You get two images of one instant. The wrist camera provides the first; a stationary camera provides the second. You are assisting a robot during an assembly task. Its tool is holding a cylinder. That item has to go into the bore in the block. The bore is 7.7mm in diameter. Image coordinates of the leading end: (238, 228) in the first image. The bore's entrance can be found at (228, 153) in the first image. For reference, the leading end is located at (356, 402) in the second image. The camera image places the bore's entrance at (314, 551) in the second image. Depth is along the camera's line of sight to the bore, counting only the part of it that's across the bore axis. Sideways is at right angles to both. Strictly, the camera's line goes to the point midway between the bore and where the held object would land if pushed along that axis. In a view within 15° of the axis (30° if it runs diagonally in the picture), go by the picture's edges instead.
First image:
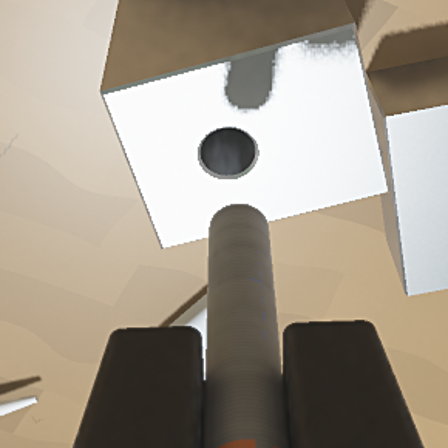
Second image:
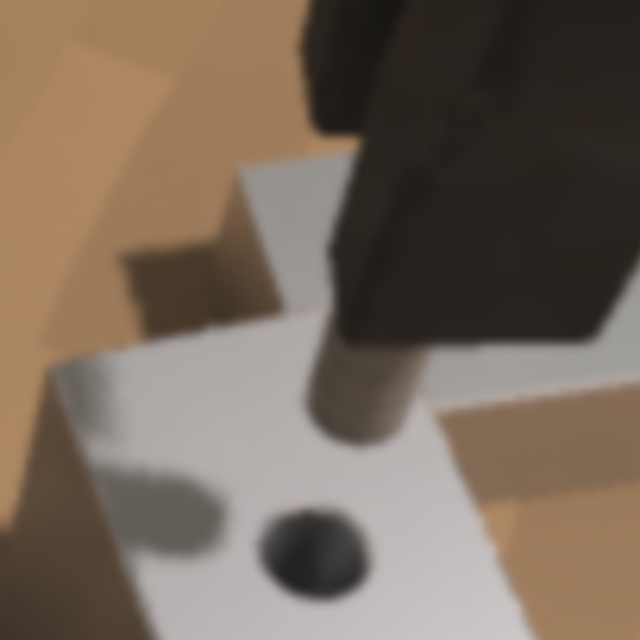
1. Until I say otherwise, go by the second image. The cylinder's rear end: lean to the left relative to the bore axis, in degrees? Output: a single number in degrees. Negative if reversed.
+1.4

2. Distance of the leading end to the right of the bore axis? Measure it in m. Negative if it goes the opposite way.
-0.0010

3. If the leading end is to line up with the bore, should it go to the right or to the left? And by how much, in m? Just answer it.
right, 0.0010 m
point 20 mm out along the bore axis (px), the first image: (235, 239)
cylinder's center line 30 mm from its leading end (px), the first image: (245, 421)
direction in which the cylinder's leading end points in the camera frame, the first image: [-0.02, -0.45, 0.89]
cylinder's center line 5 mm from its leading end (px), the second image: (369, 363)
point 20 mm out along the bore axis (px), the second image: (373, 400)
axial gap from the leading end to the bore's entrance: 0.0191 m
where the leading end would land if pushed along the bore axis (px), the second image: (301, 545)
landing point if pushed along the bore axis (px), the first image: (231, 147)

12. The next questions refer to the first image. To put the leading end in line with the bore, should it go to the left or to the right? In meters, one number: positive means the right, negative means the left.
-0.0005

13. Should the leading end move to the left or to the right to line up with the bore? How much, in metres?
left, 0.0005 m
